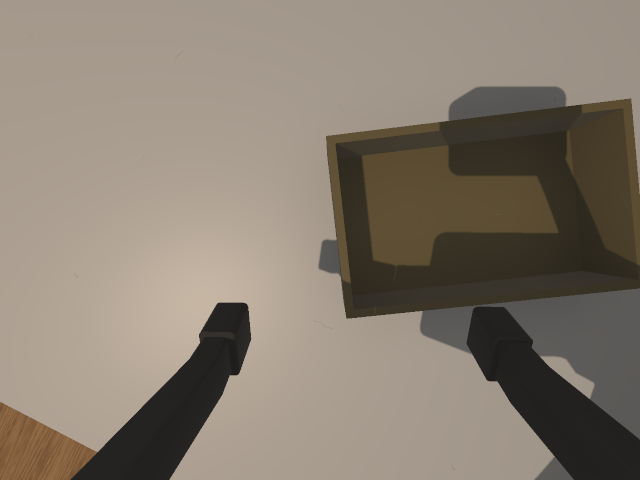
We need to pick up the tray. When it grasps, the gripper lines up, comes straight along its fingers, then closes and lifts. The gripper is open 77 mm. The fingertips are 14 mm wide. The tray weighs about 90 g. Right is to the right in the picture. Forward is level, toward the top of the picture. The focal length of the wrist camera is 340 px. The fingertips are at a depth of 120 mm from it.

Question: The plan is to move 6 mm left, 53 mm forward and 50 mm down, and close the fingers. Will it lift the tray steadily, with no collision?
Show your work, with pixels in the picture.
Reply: Open fingertips: (261, 189) and (416, 190)
Their height above the table: 32 mm
Way in: clear.
The fingers overlap it by 10 mm from their tips.
Width at the pads: 5 mm
Once gripped, the pads press on it head-on.
Weight: about 90 g
Center of mass: (464, 213)
The pads can hold that.
Answer: Yes.

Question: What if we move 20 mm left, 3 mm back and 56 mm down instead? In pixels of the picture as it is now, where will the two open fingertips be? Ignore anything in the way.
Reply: (238, 298) and (386, 300)

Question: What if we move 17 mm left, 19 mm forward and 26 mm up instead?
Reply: (167, 280) and (445, 284)
